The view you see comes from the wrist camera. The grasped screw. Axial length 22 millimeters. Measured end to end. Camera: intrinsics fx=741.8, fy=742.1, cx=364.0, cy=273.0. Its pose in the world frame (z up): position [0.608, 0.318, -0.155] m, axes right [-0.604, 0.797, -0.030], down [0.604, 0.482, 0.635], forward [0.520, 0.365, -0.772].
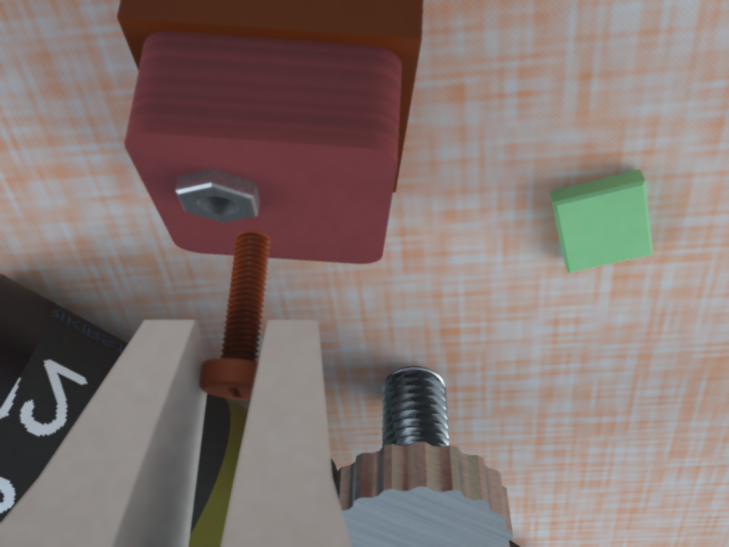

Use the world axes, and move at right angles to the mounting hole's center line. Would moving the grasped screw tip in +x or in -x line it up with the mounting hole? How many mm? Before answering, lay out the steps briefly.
Move right ≈ -5.8 mm, along [-0.42, 0.90, -0.09]
Move away from the camera ≈ 7.2 mm, along [0.81, 0.33, -0.49]
x: -5.8 × -0.42 + 7.2 × 0.81 = 8.3 mm
So: +x, 8.3 mm
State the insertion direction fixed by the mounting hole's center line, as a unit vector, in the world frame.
[-0.41, -0.27, -0.87]
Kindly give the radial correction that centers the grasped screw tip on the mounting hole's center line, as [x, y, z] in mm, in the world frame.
[8.2, -2.9, -3.0]
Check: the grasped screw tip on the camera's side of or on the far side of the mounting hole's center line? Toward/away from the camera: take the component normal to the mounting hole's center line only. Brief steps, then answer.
Tip at (253, 236), mounting hole at (217, 205)
Gap along the axis ≈ 7.4 mm
Pushed straight in, it lands at (259, 190)
Its miss has a component of 20.8 px towards the camera
Scale that way ≈ 2.89 px/mm
Offset = 20.8 / 2.89 = 7.2 mm
So: Camera's side
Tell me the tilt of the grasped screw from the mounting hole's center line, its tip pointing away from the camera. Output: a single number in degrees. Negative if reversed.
0
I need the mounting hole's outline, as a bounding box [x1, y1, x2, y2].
[196, 196, 238, 214]
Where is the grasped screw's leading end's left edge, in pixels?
(236, 234)
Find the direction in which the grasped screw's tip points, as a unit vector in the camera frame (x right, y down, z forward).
[0.06, -0.93, 0.36]
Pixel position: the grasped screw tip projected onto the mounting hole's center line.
(211, 249)
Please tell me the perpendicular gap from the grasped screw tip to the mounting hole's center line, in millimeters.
9.2 mm
